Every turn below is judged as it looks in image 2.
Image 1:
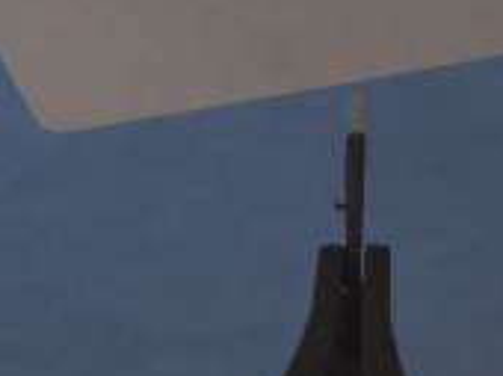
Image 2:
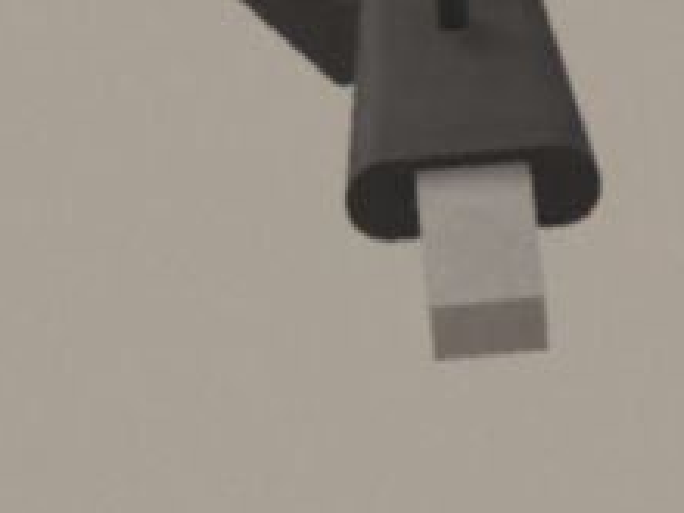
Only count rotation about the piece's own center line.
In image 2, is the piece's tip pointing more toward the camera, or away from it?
toward
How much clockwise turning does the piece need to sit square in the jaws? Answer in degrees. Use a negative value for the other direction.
5.8
